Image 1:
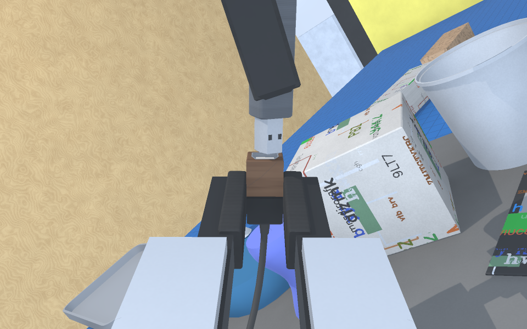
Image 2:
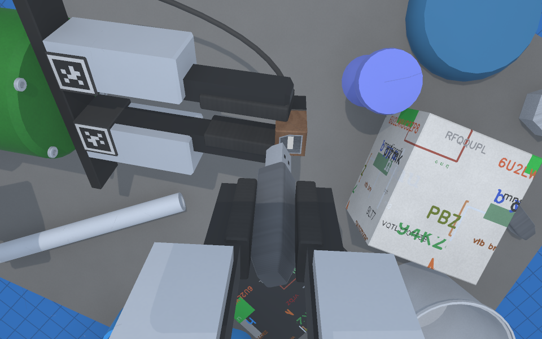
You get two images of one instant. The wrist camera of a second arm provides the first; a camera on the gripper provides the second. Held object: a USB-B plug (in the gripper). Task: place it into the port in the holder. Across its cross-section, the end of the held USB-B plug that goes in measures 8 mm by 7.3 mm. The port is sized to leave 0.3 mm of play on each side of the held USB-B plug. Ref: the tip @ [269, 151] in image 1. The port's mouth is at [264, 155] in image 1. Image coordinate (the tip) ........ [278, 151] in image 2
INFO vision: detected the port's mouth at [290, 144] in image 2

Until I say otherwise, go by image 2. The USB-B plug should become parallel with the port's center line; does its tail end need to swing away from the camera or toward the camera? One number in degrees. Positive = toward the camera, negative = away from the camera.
+1
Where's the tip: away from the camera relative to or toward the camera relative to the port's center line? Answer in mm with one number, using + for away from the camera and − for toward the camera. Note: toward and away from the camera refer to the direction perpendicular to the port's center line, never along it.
+1
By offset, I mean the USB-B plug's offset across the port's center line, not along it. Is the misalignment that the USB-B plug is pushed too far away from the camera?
Yes
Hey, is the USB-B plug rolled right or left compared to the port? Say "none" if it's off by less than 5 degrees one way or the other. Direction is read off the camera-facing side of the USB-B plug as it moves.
left
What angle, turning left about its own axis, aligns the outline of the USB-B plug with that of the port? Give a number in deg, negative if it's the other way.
-26
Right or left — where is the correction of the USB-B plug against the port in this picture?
Right
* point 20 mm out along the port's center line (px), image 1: [265, 98]
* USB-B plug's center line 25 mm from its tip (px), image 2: [275, 202]
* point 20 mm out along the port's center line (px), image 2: [290, 182]
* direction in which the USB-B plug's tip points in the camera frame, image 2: [0.04, -0.72, 0.70]
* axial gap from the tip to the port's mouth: 3 mm
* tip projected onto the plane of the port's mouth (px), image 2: [278, 146]
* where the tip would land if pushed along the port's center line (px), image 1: [269, 159]
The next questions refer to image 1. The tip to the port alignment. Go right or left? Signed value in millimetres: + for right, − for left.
-2
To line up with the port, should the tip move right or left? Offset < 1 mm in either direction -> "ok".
left
